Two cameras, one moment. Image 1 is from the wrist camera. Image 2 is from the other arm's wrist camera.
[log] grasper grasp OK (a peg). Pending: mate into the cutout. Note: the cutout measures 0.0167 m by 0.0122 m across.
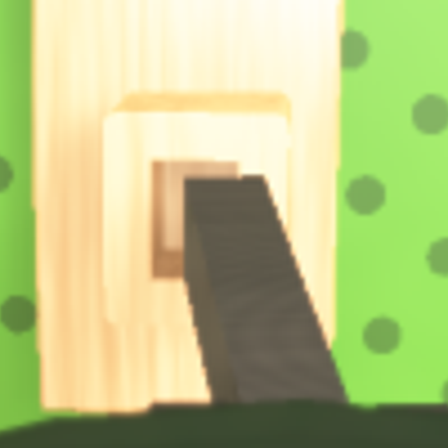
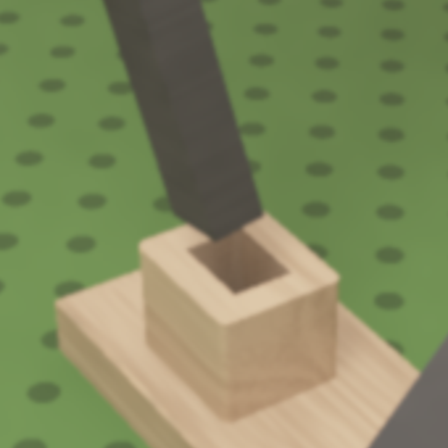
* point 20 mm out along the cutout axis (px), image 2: [236, 167]
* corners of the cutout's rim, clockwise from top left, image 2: [184, 249], [242, 228], [292, 273], [234, 295]
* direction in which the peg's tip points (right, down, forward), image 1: [-0.26, -0.54, 0.80]
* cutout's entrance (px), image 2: [238, 261]
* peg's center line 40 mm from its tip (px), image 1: [267, 378]
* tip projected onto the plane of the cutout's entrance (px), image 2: [220, 273]
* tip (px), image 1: [224, 229]
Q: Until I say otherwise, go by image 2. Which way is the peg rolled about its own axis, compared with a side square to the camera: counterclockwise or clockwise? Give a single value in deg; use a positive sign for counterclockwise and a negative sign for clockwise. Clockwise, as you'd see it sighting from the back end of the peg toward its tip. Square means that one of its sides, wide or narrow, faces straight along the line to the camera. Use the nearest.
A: 23
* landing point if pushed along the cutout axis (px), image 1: [229, 210]
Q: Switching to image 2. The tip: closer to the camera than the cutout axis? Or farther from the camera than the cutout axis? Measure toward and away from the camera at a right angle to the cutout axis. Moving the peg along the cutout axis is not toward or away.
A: closer
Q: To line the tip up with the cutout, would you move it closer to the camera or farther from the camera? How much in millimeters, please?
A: farther, 3.7 mm
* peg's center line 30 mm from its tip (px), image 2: [170, 63]
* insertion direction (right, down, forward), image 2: [-0.06, 0.79, 0.61]
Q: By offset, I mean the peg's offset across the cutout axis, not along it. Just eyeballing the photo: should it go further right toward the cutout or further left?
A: It should go further right.
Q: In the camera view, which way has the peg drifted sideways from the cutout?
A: To the left
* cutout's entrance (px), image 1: [194, 220]
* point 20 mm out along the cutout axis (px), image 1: [182, 254]
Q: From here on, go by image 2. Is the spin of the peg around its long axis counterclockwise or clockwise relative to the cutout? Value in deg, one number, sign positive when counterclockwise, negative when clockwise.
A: 0
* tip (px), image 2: [218, 215]
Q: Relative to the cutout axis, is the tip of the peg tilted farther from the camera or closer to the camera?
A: closer
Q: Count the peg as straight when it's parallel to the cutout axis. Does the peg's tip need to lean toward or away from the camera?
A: It needs to lean away from the camera.
